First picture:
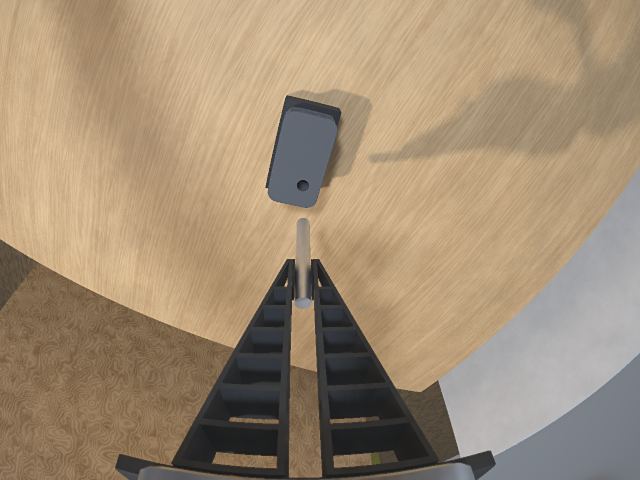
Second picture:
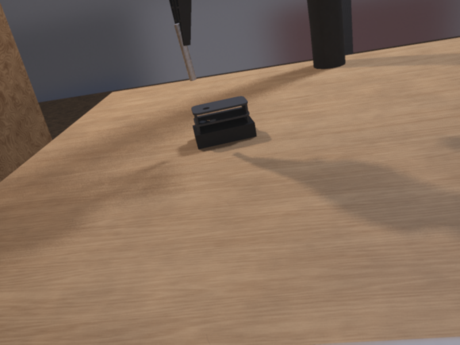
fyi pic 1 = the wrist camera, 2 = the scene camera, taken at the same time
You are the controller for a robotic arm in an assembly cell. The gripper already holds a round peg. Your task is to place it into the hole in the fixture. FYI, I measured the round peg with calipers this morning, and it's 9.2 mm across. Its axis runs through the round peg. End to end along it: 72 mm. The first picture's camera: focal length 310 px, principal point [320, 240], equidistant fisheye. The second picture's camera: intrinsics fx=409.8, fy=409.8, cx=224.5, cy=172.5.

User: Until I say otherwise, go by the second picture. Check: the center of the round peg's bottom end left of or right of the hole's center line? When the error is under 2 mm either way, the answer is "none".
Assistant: left
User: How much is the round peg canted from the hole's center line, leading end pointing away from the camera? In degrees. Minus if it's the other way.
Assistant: 1
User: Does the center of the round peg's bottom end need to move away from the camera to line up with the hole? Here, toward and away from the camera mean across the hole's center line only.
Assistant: yes
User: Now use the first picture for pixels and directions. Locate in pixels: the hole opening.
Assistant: [302, 185]
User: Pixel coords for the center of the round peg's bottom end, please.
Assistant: [303, 223]
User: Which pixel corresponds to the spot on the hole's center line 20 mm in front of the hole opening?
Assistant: [302, 196]
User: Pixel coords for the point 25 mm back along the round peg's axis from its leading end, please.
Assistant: [303, 246]
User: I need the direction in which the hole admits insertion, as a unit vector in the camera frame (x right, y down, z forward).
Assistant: [-0.04, -0.57, 0.82]
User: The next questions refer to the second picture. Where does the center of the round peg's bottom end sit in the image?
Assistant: [193, 79]
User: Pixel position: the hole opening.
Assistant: [206, 108]
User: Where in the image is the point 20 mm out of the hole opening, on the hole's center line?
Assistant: [203, 94]
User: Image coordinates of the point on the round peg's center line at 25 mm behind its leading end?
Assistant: [187, 61]
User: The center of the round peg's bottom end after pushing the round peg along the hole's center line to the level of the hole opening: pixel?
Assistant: [199, 110]
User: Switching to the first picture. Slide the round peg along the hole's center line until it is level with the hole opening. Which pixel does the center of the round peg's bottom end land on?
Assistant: [303, 196]
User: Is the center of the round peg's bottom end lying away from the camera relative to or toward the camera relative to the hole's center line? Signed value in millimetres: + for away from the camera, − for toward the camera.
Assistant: 9.7
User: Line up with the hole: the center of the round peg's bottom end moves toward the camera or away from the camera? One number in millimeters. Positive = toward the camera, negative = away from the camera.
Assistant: 9.7
